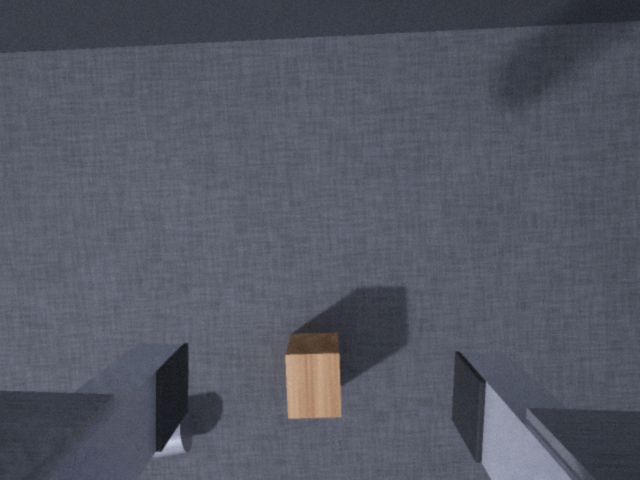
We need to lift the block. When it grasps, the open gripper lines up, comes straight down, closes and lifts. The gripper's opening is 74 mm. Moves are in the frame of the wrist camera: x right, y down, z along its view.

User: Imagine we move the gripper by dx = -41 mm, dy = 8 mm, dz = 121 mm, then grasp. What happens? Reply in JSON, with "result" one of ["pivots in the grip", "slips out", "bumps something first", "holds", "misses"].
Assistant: {"result": "bumps something first"}

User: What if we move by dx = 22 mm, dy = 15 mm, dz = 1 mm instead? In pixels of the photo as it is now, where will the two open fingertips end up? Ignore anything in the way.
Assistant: (267, 430) and (529, 438)

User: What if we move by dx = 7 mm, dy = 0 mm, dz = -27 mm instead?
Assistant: (192, 406) and (513, 417)

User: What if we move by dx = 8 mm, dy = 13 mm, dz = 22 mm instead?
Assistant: (230, 400) and (461, 408)
